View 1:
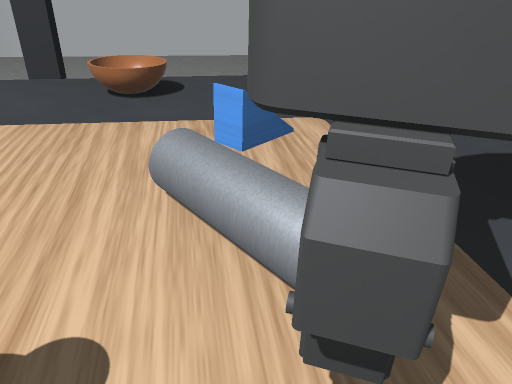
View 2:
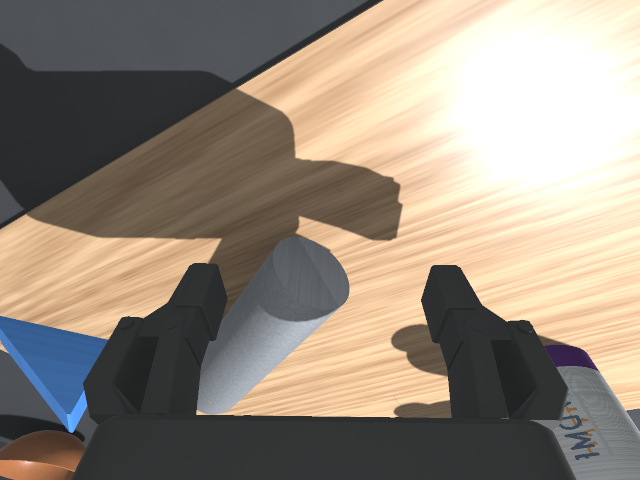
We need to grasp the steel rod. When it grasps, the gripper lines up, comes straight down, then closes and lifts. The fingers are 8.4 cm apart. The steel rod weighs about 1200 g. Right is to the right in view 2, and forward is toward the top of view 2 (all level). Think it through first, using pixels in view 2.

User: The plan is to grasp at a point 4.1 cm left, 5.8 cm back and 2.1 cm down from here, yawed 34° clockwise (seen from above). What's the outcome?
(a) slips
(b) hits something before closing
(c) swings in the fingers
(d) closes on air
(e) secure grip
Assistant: Open fingertips: (181, 295) and (312, 345)
Their height above the table: 0.9 cm
Way in: clear.
The fingers overlap it by 3.0 cm from their tips.
Width at the pads: 3.9 cm
Once gripped, the pads press on it head-on.
Weight: about 1200 g
Center of mass: (254, 337), 0.3 cm horizontally from the middle of where it's gripped
The pads can hold that.
Answer: e
